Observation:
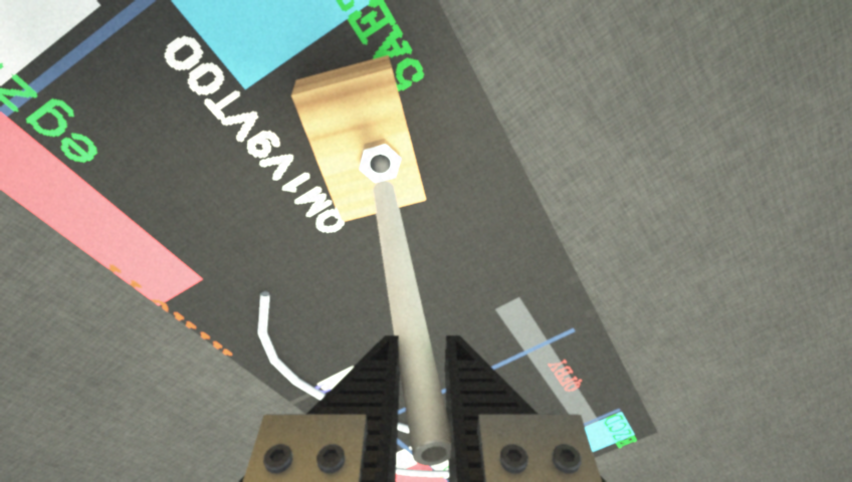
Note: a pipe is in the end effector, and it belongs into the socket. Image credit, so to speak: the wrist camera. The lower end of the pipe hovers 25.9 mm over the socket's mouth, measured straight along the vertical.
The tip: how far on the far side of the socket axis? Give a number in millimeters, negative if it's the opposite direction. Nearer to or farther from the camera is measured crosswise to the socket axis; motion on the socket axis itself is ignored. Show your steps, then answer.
Tip at (383, 190), socket at (380, 163)
Gap along the axis ≈ 25.9 mm
Pushed straight in, it lands at (380, 159)
Its miss has a component of 4.4 px towards the camera
Scale that way ≈ 2.23 px/mm
Offset = 4.4 / 2.23 = 2.0 mm
Final answer: -2.0
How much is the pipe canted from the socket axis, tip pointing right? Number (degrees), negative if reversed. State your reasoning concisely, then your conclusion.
Tip at (383, 190)
50 mm back along its center line: (399, 272)
If it were straight, that would be at (393, 276)
The difference has a component of 6.2 px right
At about 3.58 px/mm, that's 6.2 / 3.58 = 1.7 mm
Its back end leans asin(1.7 / 50) = 2° that way, so its tip points left
Final answer: -2
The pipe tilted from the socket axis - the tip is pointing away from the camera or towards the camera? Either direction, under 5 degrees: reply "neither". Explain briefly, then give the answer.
If it were straight, the pipe would be seen about 29° from end-on
It's seen about 28° from end-on
Its back end leans 29 - 28 = 1° towards the camera, so its tip points away from the camera
Final answer: neither
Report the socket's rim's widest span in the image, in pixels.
22
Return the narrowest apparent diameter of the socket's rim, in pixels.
20
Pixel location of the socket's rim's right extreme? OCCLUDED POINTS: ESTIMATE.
(391, 162)
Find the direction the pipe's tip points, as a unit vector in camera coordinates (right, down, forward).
[-0.15, -0.55, 0.82]
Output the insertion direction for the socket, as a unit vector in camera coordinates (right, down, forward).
[-0.12, -0.58, 0.81]
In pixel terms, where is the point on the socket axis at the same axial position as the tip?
(383, 194)
